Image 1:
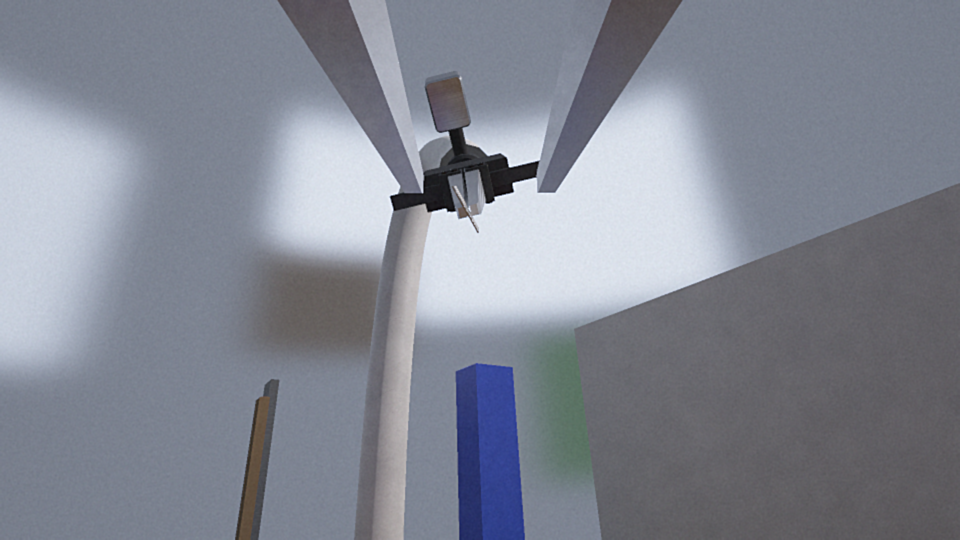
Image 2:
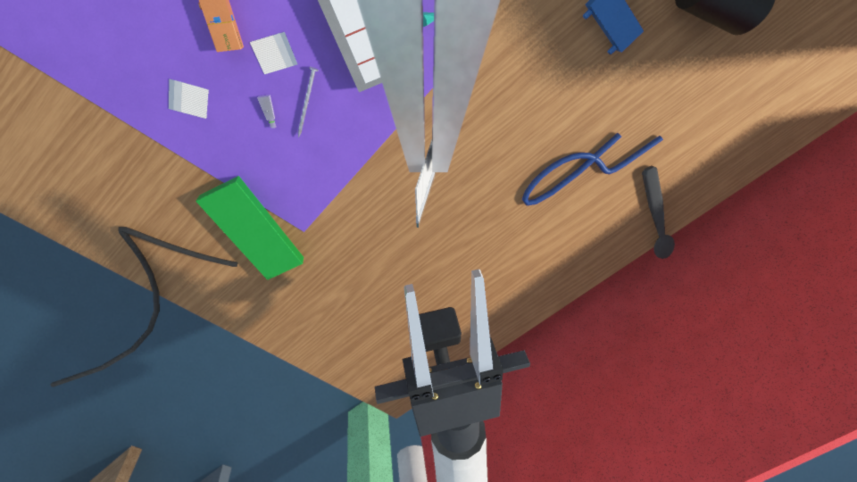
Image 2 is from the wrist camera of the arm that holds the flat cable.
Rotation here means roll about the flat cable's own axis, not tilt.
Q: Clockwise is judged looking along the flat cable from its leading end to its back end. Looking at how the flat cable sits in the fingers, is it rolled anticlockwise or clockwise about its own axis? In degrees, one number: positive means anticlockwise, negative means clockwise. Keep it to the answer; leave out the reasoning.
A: 16
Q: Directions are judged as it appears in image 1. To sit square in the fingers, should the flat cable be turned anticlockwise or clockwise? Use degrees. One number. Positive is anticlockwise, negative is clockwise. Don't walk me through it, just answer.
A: -16
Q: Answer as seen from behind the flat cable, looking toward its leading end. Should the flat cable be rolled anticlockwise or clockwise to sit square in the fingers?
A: anticlockwise
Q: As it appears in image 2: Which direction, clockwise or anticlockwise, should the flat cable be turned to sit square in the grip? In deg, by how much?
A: anticlockwise, 16°
